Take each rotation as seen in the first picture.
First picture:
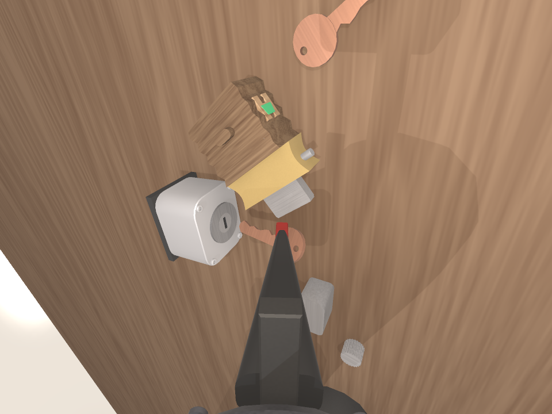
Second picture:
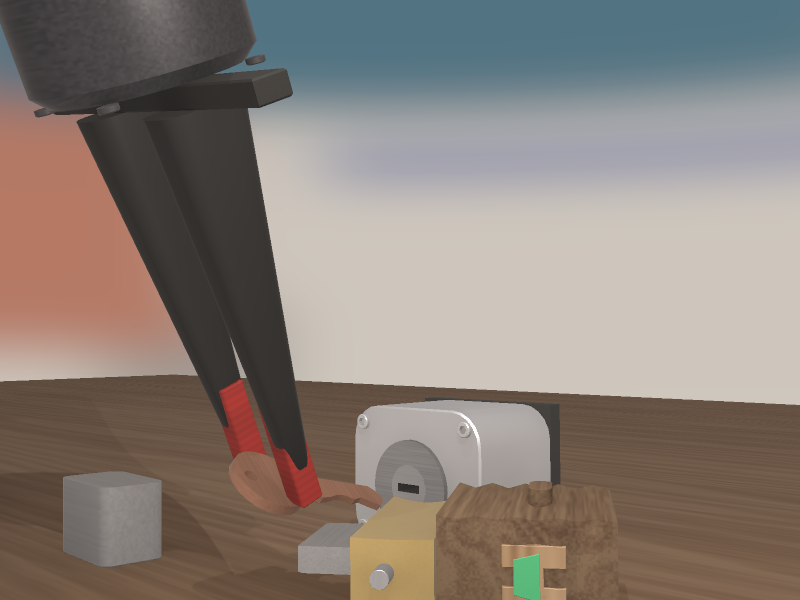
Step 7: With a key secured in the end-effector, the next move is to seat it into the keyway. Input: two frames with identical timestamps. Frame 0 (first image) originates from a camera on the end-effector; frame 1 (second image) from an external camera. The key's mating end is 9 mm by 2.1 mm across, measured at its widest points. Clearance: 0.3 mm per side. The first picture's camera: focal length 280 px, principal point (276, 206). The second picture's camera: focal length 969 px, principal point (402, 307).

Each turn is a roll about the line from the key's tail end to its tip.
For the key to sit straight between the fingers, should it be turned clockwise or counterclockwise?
Counterclockwise
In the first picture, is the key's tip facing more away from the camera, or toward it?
Away
